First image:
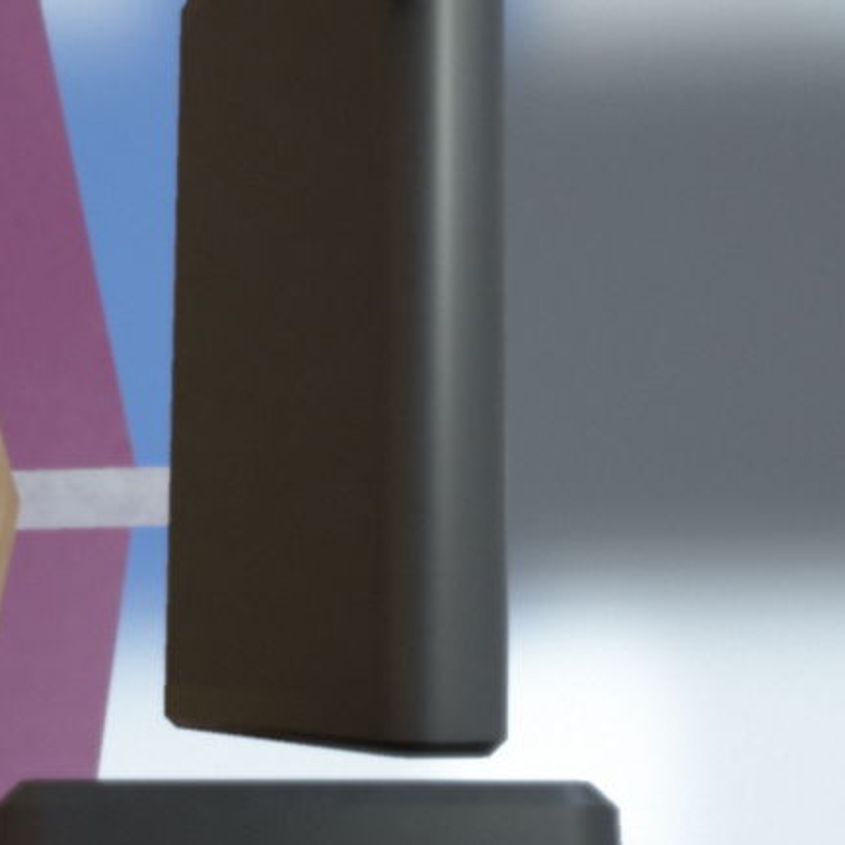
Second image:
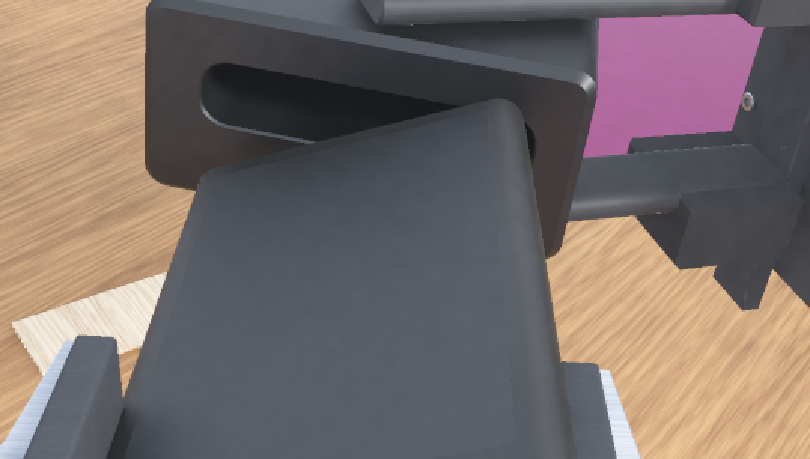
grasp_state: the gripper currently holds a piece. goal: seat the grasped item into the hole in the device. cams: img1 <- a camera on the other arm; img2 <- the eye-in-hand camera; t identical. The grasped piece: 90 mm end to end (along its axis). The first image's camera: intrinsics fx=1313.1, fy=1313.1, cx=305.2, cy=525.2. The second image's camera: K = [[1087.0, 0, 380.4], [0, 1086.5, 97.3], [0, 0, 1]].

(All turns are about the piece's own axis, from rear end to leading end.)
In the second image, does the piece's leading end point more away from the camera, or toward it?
Away
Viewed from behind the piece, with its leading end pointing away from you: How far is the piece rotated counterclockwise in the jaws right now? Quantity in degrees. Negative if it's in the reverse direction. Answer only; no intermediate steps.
+19
